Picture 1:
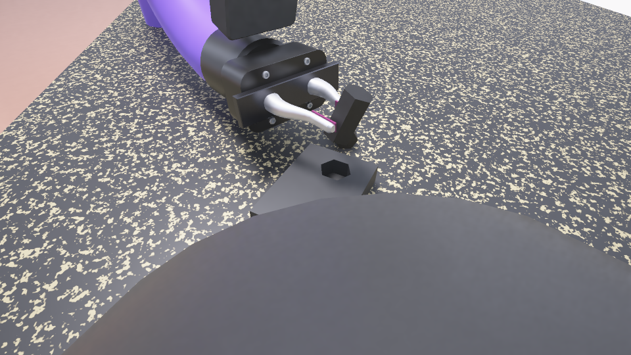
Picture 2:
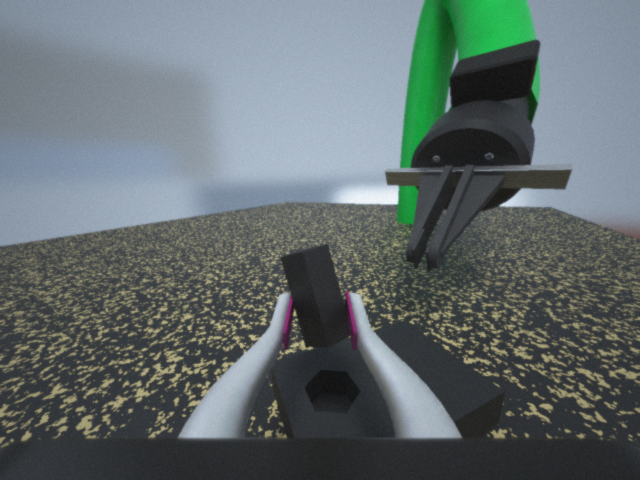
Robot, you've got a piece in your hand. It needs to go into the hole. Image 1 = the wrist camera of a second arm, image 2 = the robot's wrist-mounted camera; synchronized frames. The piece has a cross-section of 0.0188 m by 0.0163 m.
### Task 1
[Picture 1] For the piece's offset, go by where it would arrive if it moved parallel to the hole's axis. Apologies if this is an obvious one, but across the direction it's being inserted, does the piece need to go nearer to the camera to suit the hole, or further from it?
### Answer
nearer
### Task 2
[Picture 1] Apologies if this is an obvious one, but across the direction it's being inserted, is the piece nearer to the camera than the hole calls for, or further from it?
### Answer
further
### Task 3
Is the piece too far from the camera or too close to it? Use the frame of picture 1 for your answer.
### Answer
Too far from the camera, by 2.0 mm.
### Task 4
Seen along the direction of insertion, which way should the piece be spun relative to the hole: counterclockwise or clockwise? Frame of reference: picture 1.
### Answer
It should be spun counterclockwise.
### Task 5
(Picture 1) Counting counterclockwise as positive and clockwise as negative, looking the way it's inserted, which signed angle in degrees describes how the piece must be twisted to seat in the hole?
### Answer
23.7°
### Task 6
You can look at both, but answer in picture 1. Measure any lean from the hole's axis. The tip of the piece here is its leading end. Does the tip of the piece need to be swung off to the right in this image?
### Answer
Yes.
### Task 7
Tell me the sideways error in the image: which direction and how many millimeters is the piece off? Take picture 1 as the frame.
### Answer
Left, 1.0 mm
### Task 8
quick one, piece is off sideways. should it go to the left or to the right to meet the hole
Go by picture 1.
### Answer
to the right
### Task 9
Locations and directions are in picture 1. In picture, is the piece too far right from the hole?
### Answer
No
